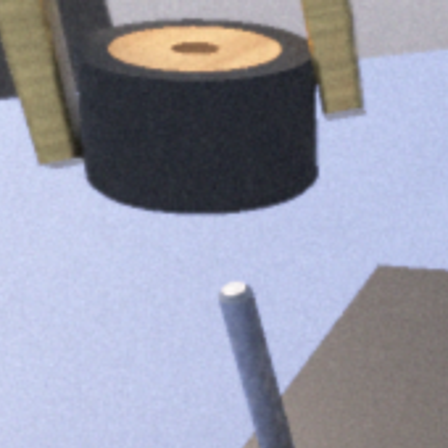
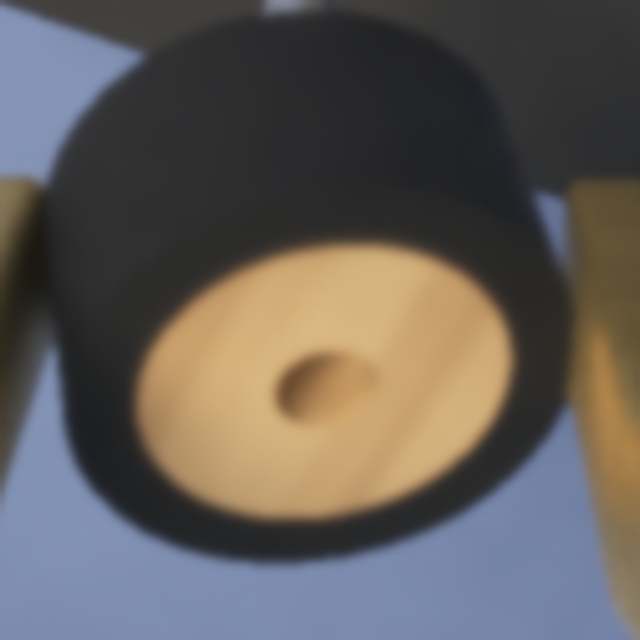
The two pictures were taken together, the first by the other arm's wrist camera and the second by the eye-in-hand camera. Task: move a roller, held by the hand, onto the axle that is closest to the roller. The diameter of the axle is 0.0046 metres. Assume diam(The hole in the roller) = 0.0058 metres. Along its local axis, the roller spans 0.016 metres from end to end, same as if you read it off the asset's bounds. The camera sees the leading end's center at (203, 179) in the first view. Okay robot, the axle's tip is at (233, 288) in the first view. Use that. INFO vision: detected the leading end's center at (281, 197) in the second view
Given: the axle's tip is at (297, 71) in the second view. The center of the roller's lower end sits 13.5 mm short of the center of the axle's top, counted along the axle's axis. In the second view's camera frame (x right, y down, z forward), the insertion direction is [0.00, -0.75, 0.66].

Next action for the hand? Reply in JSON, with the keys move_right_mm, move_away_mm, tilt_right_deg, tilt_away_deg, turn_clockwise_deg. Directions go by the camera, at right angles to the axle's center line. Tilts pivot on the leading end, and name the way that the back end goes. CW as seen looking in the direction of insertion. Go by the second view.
{"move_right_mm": 0.7, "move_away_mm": 3.6, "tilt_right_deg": -10, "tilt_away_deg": 9, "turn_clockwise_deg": 0}
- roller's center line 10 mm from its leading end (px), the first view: (198, 97)
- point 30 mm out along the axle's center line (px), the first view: (172, 64)
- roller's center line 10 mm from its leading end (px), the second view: (308, 313)
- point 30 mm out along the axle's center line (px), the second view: (283, 468)
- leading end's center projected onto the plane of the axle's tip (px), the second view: (288, 32)
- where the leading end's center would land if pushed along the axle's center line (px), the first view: (229, 275)
